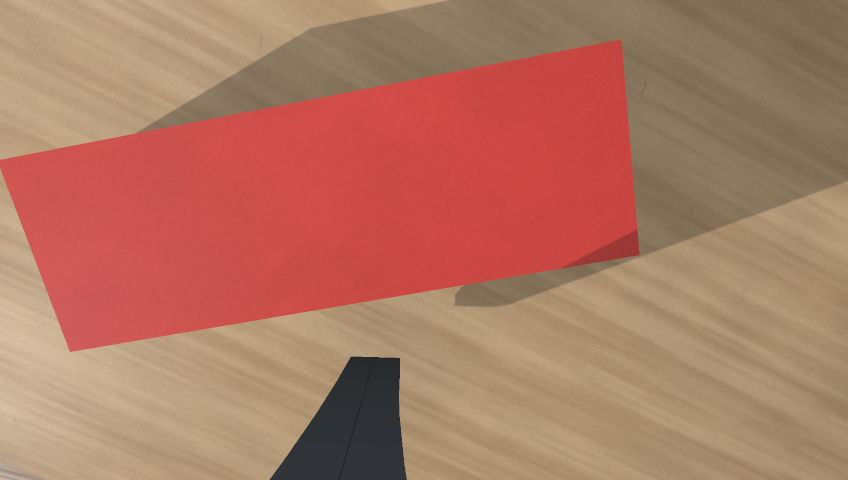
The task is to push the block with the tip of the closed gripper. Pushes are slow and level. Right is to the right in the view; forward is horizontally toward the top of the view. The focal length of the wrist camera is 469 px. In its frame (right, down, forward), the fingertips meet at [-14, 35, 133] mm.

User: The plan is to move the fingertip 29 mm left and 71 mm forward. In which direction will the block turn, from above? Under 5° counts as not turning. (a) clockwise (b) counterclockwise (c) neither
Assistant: a
